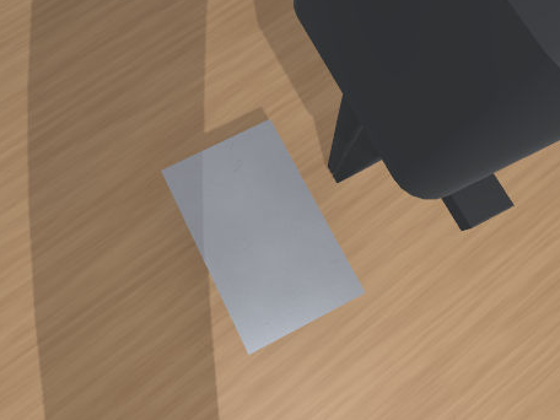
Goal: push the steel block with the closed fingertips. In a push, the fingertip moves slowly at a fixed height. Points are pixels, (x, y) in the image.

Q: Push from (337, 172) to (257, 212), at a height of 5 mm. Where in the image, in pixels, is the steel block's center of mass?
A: (260, 235)

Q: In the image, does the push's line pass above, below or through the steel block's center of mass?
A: Above it

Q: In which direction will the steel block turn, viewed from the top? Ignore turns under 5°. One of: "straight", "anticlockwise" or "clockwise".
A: anticlockwise
